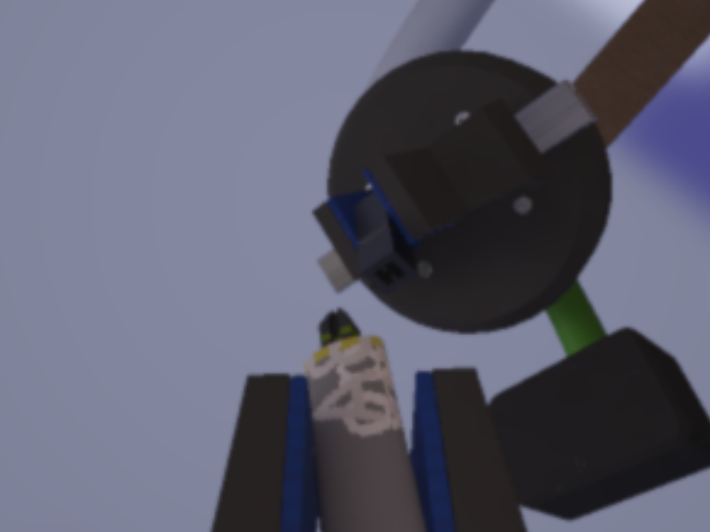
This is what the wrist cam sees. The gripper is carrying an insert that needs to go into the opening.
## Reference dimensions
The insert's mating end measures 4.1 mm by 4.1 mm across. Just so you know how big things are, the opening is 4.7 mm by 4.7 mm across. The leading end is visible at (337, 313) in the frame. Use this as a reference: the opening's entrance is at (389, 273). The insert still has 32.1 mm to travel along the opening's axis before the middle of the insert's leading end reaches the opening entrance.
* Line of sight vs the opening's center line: 42°
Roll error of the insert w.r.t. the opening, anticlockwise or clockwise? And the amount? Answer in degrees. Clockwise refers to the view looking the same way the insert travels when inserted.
Hard to tell from this view: somewhere between 27° clockwise and 9° anticlockwise. I'd look again from closer, or from another side.
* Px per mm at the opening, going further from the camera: 3.8
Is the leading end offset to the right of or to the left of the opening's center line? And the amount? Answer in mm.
Left, 9 mm
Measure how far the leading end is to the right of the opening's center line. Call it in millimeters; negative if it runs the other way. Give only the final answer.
-9
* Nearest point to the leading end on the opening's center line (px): (412, 415)
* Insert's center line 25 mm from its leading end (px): (368, 512)
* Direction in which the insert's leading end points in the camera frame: [-0.13, -0.65, 0.75]
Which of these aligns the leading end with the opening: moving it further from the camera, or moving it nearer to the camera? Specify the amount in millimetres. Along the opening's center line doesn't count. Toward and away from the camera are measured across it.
Further, 24 mm
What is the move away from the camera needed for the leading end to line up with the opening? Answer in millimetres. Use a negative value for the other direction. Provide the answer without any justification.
+24
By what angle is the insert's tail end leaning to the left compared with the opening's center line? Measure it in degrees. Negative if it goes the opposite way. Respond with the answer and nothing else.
-4
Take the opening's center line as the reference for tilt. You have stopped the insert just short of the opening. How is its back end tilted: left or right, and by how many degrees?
Right, 4°
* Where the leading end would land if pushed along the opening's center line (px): (330, 179)
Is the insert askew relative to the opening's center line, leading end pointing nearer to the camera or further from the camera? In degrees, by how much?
Nearer, 6°
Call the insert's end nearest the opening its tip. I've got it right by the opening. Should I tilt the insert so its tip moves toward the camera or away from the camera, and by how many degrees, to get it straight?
Tip away from the camera, 6°
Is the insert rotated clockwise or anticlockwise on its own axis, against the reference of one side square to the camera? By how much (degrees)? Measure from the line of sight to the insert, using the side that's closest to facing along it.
Unclear from this view: probably between 3° clockwise and 33° anticlockwise. A closer look or another angle would help.
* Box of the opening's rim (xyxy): [374, 261, 405, 285]
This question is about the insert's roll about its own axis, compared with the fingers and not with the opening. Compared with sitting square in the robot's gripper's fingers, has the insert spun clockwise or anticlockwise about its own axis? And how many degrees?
Can't tell exactly from this view: probably between 8° clockwise and 28° anticlockwise. I'd look again from closer, or from another side.
